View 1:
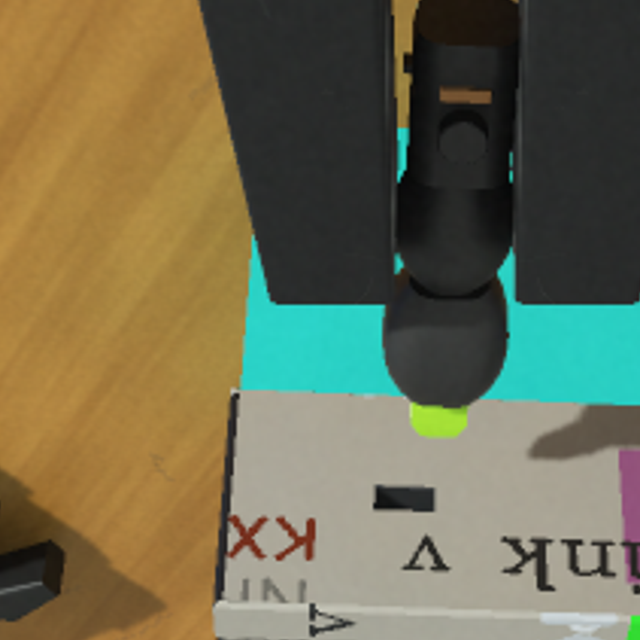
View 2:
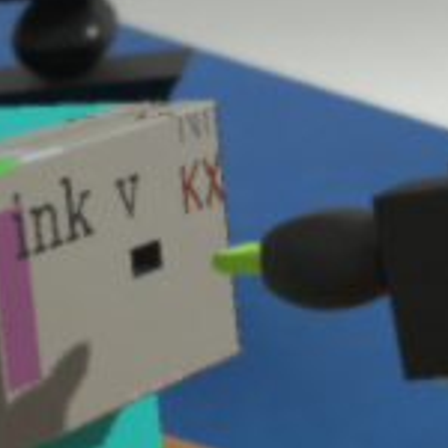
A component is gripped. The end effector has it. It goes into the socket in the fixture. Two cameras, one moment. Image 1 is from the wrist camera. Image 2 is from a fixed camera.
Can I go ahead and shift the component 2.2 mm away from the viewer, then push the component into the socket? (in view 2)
Yes. It's already straight, so go ahead.
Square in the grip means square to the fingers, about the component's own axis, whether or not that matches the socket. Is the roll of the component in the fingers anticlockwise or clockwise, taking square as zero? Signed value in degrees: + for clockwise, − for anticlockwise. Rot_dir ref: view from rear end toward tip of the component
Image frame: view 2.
0
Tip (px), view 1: [437, 431]
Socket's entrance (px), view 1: [404, 498]
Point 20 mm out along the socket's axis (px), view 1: [415, 306]
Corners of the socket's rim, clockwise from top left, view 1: [375, 486], [434, 488], [434, 510], [375, 508]
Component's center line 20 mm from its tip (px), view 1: [453, 219]
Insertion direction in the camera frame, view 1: [-0.06, 0.53, 0.85]
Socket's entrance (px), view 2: [146, 258]
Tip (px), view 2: [219, 259]
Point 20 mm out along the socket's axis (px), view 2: [367, 257]
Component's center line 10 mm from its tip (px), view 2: [332, 258]
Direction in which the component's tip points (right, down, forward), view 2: [-0.86, 0.02, 0.52]
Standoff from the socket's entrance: 8.1 mm
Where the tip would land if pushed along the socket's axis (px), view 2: [132, 259]
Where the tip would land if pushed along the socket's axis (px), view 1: [432, 503]
